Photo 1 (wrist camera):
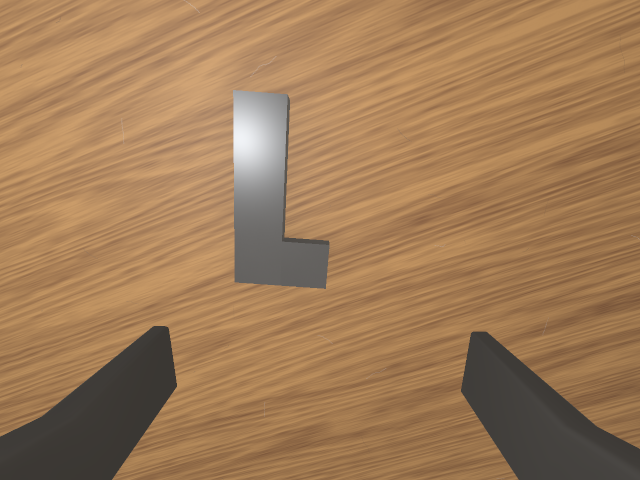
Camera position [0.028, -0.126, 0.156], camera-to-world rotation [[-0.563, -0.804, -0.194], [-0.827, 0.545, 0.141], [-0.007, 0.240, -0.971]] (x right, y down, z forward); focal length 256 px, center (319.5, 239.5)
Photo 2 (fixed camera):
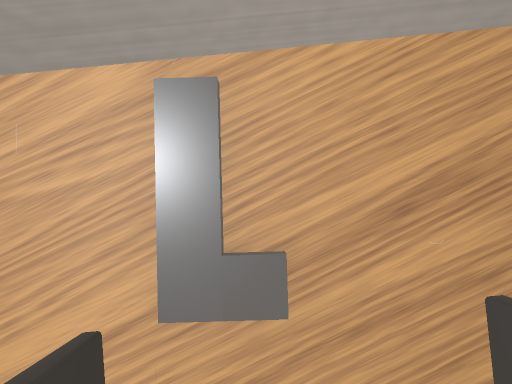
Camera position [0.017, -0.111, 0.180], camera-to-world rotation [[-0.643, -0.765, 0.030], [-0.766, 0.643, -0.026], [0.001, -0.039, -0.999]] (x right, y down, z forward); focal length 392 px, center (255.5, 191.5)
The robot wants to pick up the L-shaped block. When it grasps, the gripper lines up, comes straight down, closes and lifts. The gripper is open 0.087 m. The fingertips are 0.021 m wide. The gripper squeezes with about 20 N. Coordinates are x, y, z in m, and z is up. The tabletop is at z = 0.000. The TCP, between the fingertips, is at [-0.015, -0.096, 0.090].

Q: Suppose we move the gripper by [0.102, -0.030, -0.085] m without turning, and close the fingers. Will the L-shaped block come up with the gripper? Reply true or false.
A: true

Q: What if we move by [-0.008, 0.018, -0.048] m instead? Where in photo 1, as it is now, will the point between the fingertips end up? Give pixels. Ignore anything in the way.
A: [298, 321]

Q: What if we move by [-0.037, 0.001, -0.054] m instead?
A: [357, 340]
